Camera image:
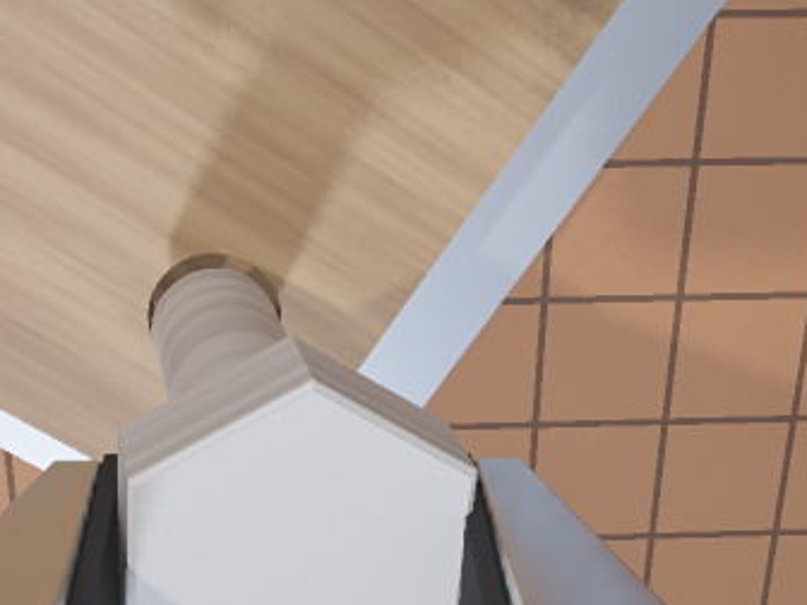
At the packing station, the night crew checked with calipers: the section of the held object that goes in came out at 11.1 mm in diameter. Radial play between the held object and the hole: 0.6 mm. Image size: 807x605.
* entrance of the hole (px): [214, 317]
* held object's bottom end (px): [214, 328]
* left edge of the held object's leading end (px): [151, 329]
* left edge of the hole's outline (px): [147, 314]
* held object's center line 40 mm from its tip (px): [294, 547]
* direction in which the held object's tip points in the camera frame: [-0.19, -0.47, 0.86]
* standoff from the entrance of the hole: 0.6 cm
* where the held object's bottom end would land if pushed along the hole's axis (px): [215, 305]
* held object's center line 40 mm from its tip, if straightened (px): [207, 553]

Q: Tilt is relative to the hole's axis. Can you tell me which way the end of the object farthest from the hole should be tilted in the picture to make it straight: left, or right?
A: Left

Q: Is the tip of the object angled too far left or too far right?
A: Too far left

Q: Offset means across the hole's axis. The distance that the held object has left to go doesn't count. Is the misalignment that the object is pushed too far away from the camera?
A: No

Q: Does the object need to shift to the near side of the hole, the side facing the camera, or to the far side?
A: far
